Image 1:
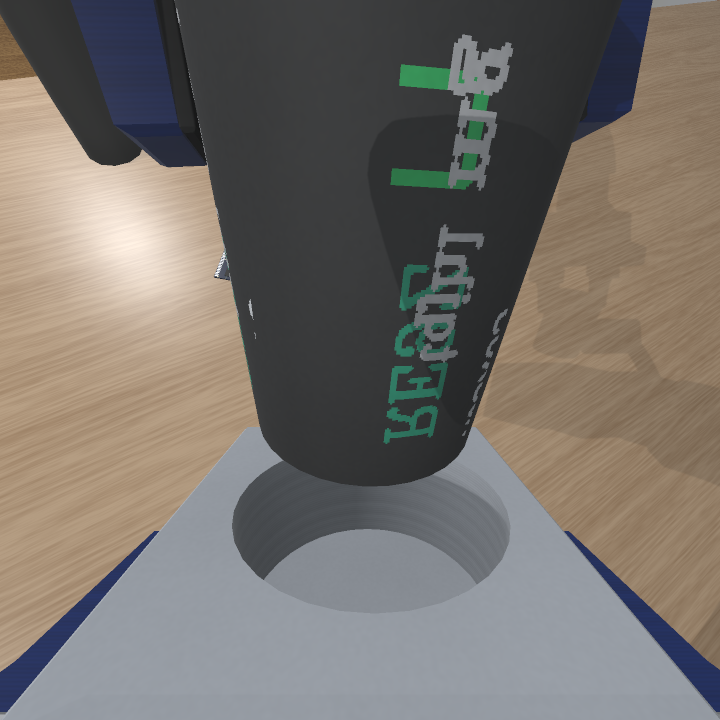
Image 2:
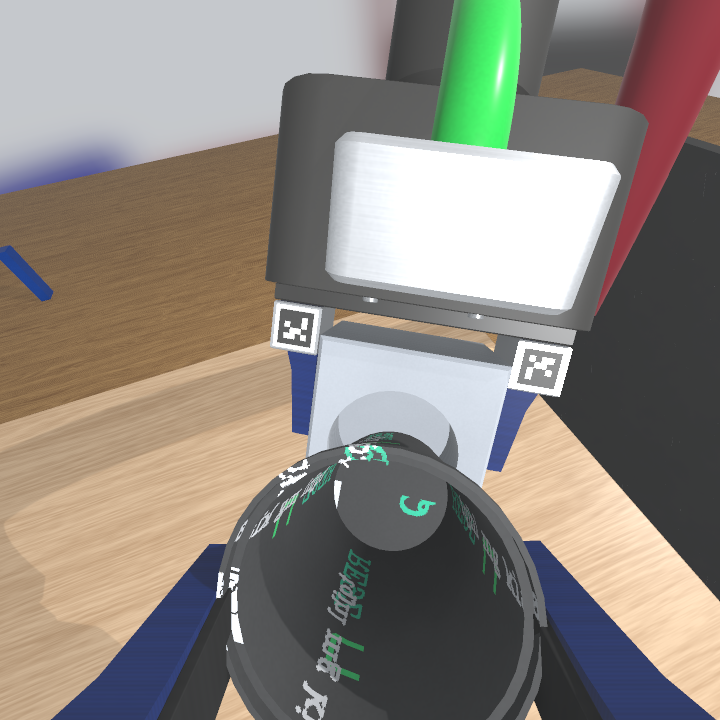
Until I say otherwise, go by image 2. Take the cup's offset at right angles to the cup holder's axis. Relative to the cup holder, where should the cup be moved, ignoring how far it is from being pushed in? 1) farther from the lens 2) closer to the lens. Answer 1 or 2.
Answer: 2

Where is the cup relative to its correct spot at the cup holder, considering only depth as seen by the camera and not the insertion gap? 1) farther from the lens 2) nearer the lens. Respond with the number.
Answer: 1

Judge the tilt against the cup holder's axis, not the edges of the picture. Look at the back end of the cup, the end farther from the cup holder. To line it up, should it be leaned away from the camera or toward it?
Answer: Away

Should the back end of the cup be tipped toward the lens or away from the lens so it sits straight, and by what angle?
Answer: Away from the lens, 15.8°
